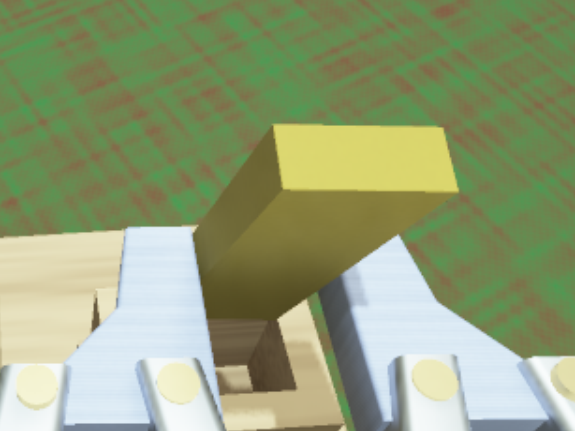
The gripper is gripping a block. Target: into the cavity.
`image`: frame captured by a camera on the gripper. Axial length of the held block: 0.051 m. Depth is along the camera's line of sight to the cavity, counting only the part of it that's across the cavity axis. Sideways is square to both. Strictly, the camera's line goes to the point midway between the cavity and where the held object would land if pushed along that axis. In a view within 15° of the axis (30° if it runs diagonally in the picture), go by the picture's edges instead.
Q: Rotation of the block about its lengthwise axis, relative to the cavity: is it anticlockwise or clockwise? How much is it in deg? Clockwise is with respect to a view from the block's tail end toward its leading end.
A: clockwise, 3.2 degrees

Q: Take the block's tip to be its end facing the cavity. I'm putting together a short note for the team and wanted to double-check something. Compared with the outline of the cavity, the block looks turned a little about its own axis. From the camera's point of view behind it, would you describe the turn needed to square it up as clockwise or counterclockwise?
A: Counterclockwise

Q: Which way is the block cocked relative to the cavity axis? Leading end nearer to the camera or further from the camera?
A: further

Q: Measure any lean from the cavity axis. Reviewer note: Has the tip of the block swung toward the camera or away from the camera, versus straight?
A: The tip has swung 10.0° away from the camera.

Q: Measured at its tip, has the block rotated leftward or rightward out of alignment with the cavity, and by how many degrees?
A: Leftward, 9.1°

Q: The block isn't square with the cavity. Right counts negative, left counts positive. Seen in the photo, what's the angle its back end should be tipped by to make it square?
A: 9.1°

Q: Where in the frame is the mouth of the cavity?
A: [212, 352]

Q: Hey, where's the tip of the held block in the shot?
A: [218, 297]

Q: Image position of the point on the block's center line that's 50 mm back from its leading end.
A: [359, 162]

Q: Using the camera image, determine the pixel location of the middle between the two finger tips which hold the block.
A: [251, 245]

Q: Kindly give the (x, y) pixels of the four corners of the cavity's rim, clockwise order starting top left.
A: [133, 317], [274, 307], [297, 390], [147, 400]

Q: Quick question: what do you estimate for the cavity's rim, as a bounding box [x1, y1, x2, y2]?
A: [133, 307, 297, 400]

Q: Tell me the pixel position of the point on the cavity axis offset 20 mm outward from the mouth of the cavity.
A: [235, 295]

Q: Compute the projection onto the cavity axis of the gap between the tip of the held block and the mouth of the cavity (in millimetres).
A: 18 mm

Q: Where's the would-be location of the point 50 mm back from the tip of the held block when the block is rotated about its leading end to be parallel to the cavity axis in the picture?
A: [302, 64]

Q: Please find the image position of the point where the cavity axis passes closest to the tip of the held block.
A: [233, 300]

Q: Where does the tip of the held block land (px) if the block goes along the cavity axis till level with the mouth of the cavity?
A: [199, 349]

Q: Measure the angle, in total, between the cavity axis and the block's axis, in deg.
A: 13.5 degrees
